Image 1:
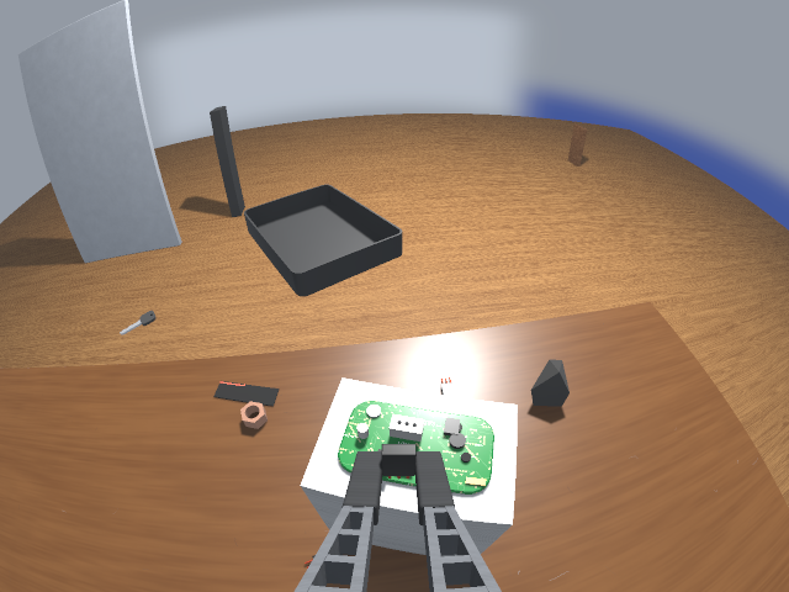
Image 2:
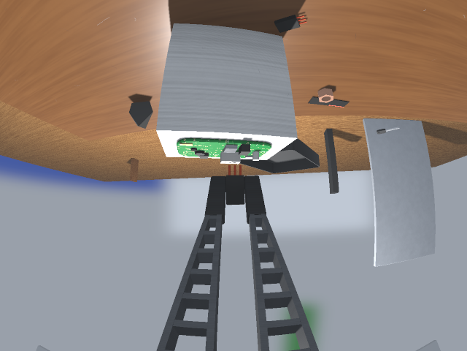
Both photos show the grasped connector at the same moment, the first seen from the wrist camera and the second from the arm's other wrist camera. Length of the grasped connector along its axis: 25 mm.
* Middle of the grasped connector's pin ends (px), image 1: [398, 477]
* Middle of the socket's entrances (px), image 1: [406, 423]
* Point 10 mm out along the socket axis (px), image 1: [407, 412]
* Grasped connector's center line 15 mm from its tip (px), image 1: [398, 462]
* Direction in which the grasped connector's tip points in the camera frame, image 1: [0.01, 0.77, 0.64]
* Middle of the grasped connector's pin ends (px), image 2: [234, 165]
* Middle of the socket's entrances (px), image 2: [230, 162]
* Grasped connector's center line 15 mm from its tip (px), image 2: [235, 188]
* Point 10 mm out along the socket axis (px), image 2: [230, 175]
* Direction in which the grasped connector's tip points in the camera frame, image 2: [-0.01, -0.98, 0.17]
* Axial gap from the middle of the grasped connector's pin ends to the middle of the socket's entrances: 0.0091 m
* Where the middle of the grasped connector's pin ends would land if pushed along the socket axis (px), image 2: [234, 151]
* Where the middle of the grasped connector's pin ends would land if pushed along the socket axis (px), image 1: [398, 485]

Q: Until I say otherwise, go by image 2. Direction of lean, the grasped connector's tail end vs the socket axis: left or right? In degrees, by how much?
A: 0°

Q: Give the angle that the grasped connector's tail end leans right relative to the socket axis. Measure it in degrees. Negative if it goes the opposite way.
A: 0

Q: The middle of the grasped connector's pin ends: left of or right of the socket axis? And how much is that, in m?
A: 0.0032 m right

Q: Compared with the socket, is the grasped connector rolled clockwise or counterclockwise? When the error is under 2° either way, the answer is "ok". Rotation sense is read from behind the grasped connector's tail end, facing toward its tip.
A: Counterclockwise

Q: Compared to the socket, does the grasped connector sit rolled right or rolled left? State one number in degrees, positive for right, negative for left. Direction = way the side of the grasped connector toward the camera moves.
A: -12

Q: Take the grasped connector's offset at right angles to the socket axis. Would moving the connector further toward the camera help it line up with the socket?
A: No

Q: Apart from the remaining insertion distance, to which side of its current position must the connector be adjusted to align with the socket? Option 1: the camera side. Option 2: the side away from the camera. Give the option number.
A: 2

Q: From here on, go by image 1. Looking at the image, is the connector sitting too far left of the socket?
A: Yes

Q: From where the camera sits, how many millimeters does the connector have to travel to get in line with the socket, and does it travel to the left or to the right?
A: 2.8 mm, to the right
